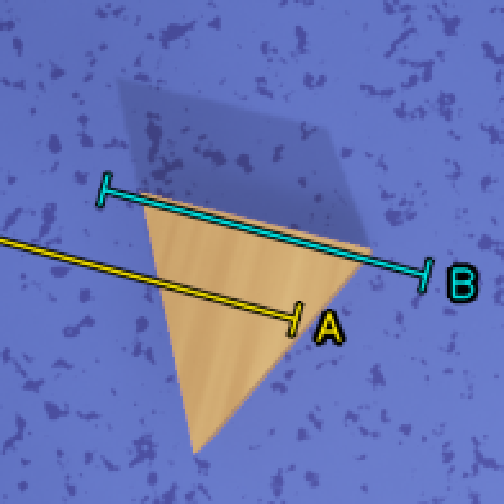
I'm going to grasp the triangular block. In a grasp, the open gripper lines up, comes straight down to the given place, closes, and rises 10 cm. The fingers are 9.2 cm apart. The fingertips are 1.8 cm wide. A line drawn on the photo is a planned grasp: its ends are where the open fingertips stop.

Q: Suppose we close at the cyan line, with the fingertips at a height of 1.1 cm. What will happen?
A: It's held firmly, and lifts cleanly.
